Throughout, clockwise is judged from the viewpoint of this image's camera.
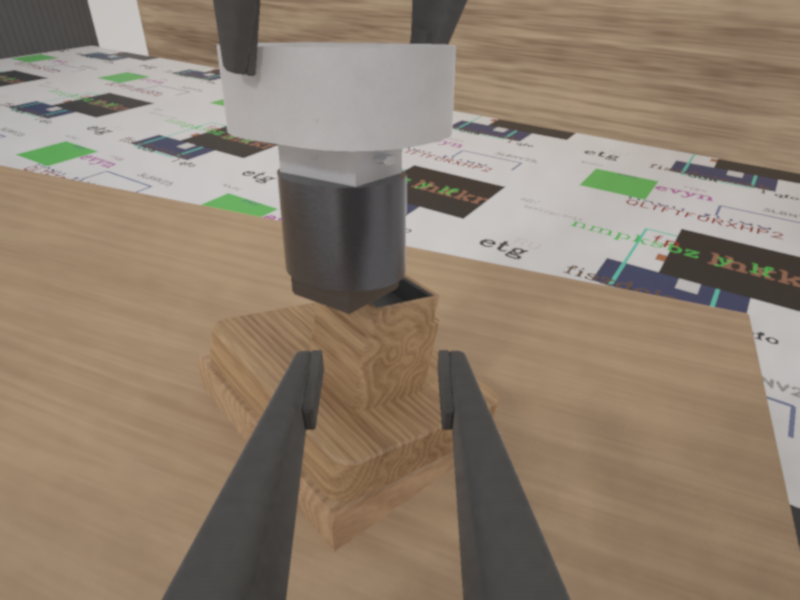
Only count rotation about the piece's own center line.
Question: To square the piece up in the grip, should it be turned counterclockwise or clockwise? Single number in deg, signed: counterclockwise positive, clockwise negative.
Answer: -12

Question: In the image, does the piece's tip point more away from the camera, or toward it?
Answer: Away
